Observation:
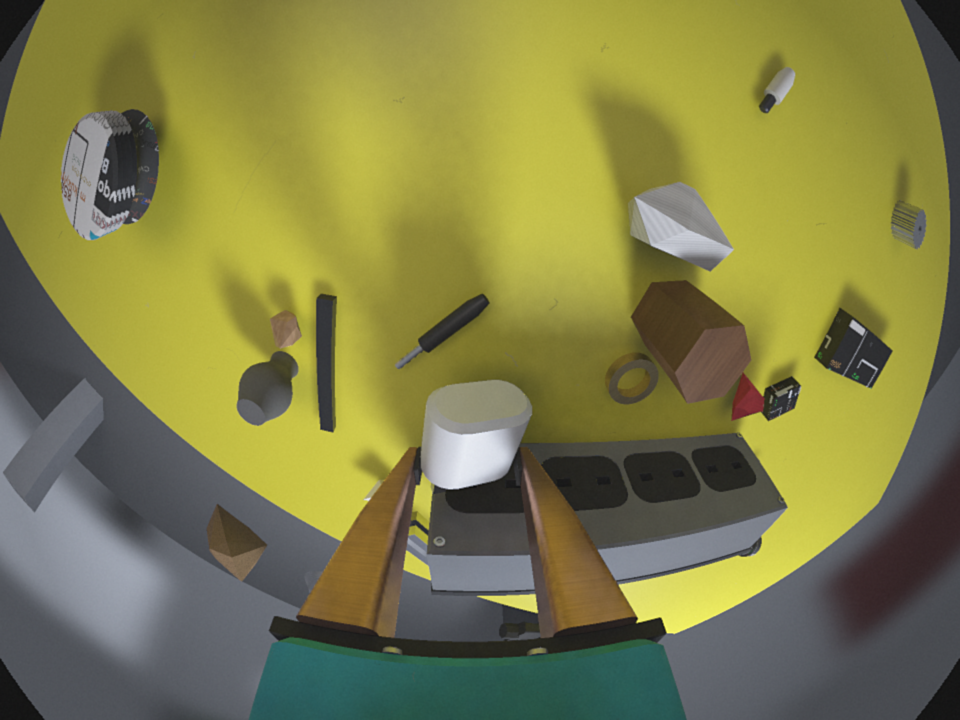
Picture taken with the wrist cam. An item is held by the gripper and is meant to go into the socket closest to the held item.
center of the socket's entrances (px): (491, 483)
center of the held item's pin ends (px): (459, 485)
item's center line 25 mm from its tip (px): (468, 454)
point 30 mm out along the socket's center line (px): (496, 442)
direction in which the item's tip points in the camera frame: [-0.18, 0.79, 0.58]
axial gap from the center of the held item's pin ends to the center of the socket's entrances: 0.5 cm
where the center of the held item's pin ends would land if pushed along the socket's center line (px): (459, 491)
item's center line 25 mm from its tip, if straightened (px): (460, 450)
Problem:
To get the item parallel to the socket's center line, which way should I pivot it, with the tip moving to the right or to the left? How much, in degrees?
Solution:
8 degrees right
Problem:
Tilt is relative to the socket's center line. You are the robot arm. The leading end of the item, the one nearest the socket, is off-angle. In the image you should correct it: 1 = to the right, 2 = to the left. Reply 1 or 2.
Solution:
1
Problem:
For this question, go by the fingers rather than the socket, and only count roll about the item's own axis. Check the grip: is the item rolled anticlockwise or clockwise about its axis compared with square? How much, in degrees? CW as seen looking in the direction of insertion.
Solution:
20 degrees anticlockwise
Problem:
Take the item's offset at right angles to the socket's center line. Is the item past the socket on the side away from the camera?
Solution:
No
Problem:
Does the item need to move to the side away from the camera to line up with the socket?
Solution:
Yes
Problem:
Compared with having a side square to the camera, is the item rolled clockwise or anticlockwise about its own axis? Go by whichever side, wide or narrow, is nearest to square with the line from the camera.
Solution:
anticlockwise
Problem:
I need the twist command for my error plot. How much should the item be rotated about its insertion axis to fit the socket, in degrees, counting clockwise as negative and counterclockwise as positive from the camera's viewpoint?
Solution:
-21°
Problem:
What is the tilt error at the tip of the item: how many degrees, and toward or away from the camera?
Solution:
4° away from the camera
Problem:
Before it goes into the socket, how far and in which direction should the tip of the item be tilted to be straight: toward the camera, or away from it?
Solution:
4° toward the camera
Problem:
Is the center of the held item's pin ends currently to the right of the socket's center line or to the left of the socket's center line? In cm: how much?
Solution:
1.5 cm left
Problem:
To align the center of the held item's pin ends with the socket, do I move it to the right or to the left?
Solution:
right
